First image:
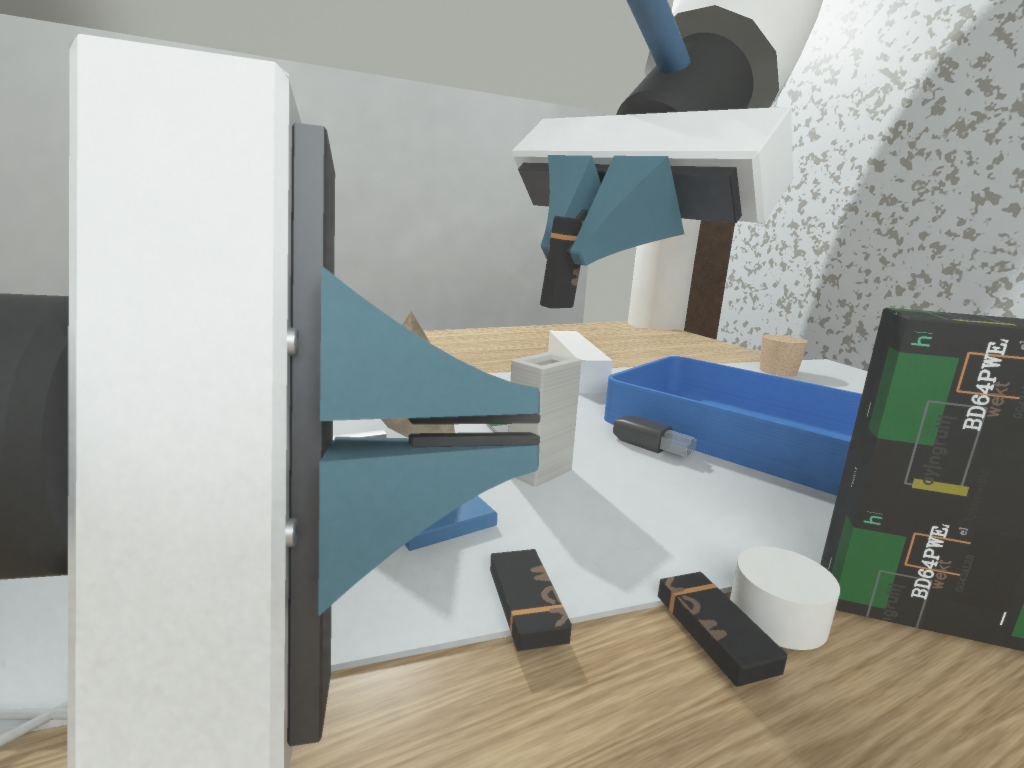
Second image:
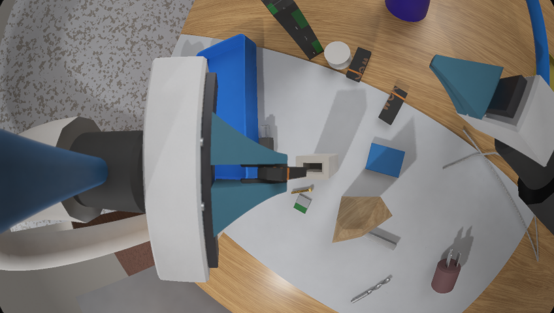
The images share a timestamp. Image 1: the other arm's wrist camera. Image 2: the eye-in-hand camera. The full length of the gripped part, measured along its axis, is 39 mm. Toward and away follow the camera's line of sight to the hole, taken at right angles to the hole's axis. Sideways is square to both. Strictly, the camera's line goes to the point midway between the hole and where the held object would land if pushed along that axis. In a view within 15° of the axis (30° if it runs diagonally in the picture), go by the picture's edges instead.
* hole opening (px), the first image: (547, 359)
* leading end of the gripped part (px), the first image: (556, 306)
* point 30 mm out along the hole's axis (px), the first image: (551, 294)
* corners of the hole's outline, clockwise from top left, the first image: (528, 360), (552, 355), (564, 358), (541, 364)
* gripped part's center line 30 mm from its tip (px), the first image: (568, 238)
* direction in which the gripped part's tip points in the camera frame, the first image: [-0.14, 0.94, 0.30]
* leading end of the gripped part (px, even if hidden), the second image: (296, 171)
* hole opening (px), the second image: (311, 167)
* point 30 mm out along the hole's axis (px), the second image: (299, 172)
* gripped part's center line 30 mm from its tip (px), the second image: (276, 173)
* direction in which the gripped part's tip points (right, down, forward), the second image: [0.48, 0.03, 0.87]
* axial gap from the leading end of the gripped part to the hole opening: 24.0 mm
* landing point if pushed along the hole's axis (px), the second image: (306, 167)
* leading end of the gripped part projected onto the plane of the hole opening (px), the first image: (552, 358)

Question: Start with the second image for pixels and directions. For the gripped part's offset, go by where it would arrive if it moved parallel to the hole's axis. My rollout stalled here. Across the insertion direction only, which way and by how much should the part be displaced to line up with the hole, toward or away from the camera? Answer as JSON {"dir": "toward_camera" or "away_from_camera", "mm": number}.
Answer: {"dir": "toward_camera", "mm": 4.5}

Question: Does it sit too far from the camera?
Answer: Yes.

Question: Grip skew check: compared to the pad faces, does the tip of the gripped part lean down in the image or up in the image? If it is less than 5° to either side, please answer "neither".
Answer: neither

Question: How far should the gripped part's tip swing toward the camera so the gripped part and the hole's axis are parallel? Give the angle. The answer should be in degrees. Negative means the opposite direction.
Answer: -1

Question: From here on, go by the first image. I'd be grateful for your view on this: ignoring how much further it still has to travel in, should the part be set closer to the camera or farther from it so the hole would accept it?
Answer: closer

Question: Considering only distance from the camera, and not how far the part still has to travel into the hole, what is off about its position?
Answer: It is too far from the camera

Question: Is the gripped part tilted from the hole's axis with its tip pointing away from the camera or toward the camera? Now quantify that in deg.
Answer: away, 1°

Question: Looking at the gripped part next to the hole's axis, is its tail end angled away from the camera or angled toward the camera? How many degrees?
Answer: toward, 1°
